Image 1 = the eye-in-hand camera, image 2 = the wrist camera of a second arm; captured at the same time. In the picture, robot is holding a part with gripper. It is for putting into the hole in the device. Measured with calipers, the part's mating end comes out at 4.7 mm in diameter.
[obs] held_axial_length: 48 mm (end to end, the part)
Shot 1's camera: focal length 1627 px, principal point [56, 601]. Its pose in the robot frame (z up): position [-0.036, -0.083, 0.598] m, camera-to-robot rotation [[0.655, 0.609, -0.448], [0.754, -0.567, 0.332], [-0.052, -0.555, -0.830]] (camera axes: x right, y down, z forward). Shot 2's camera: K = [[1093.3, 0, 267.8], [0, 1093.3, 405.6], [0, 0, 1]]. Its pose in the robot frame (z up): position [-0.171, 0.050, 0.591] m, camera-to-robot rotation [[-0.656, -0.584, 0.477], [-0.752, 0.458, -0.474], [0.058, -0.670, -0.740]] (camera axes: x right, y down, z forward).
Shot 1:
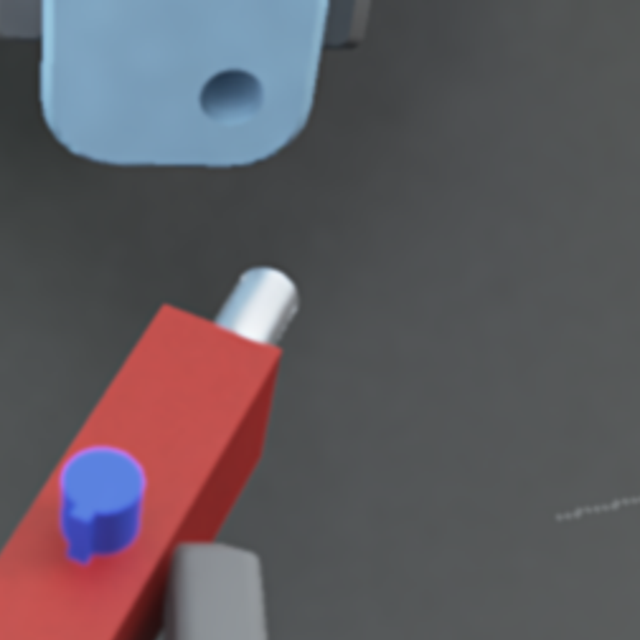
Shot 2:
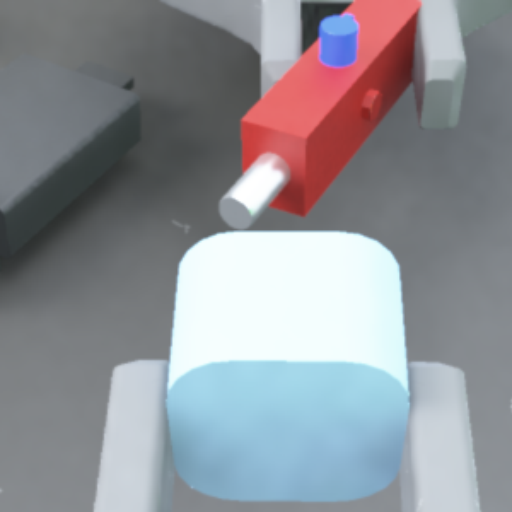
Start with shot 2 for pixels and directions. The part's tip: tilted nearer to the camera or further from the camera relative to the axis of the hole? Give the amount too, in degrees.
Nearer, 4°

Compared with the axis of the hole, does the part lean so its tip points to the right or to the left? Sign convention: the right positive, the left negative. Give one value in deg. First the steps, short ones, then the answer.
Tip at [235, 213]
30 mm back along its center line: [341, 91]
If it were straight, that would be at [243, 61]
The difference has a component of 98.8 px to the right
At about 7.42 px/mm, that's 98.8 / 7.42 = 13.3 mm
Its rear end leans asin(13.3 / 30) = 26° that way, so its tip points to the left
=> -26

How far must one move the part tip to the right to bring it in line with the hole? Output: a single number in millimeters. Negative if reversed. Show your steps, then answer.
Tip at [235, 213], hole at [247, 329]
Gap along the axis ≈ 20.5 mm
Pushed straight in, it lands at [228, 344]
Its miss has a component of 18.0 px to the left
Scale that way ≈ 9.46 px/mm
Offset = 18.0 / 9.46 = 1.9 mm
=> +1.9

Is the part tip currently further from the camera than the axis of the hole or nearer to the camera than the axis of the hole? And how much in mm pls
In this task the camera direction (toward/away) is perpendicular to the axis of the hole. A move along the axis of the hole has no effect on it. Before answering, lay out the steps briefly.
Shot 2: tip at [235, 213], hole at [247, 329]
Shot 1: tip at [269, 292], hole at [232, 97]
Let g be the gap along the axis, d the offset away from shot 2's camera, and s the offset to the right in shot 2
s ≈ -1.9 mm
In shot 2 it looks 13.6 mm out along the axis: 0.75 g - 0.66 d - 0.01 s = 13.6
In shot 1 it looks 14.0 mm out along the axis: 0.57 g + 0.82 d - 0.09 s = 14.0
Solving: g = 20.4 mm, d = 2.7 mm
=> Further, 2.7 mm

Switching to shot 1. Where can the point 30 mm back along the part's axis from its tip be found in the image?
[86, 593]

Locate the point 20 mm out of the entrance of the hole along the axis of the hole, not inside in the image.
[245, 260]

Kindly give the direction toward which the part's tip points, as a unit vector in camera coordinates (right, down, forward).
[0.46, -0.74, 0.49]

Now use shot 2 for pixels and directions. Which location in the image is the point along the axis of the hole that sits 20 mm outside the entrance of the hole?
[252, 200]

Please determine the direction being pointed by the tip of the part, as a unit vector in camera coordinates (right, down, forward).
[-0.46, 0.65, -0.60]

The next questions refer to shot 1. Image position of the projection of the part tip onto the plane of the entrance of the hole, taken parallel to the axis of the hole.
[254, 124]

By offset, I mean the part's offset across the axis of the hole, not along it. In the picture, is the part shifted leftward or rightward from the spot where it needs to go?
It's shifted rightward.
